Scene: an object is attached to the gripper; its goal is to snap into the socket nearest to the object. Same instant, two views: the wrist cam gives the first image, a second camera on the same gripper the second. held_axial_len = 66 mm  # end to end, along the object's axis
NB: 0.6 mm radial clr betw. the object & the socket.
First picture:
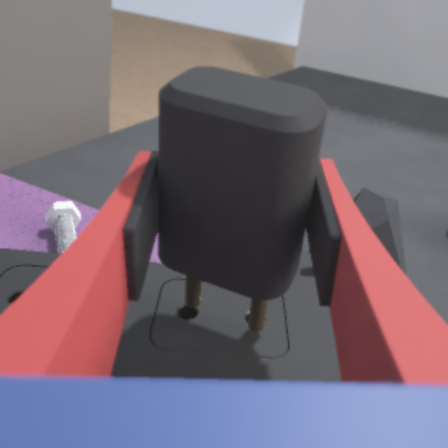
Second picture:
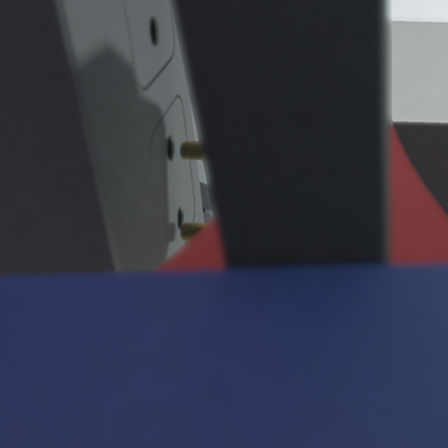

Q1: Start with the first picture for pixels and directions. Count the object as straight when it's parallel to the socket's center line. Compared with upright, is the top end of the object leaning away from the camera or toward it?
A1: toward
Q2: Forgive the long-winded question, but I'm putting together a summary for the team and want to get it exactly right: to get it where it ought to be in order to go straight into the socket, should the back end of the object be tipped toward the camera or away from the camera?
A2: Away
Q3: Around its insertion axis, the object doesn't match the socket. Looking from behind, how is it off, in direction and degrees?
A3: Clockwise by 22°
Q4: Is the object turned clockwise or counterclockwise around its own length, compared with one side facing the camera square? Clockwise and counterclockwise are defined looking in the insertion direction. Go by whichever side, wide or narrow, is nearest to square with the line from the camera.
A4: Clockwise
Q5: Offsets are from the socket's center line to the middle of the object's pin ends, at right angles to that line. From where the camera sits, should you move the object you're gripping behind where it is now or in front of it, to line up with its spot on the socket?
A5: Behind
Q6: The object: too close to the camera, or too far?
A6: Too close
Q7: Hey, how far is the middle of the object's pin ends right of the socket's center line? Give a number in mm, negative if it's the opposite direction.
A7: 0.6
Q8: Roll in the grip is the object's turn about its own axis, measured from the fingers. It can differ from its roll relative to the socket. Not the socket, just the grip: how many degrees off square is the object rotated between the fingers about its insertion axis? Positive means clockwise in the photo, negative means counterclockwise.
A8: 22°
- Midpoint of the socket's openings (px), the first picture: (221, 314)
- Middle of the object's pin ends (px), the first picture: (223, 314)
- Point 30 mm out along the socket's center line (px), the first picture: (233, 221)
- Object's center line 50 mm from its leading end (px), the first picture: (238, 156)
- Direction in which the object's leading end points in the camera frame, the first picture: [-0.10, 0.87, 0.48]
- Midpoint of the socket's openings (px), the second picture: (176, 184)
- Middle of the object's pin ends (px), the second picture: (182, 191)
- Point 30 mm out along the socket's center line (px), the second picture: (305, 182)
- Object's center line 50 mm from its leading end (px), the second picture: (399, 197)
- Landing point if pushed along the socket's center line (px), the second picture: (173, 191)
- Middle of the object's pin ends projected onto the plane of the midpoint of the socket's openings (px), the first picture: (222, 320)
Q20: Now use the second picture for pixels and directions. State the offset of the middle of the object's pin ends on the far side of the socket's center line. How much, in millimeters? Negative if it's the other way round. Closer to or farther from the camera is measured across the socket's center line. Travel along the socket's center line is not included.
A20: -1.8
